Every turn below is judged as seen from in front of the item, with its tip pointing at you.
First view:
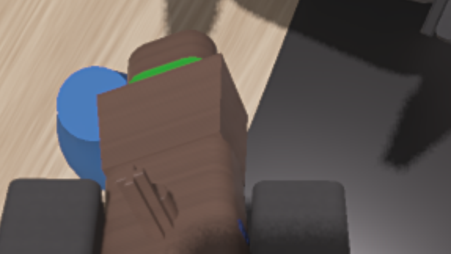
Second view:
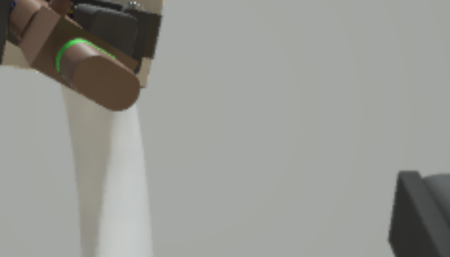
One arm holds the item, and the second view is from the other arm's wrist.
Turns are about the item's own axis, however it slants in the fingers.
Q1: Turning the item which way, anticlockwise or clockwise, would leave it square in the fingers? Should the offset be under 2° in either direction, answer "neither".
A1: anticlockwise
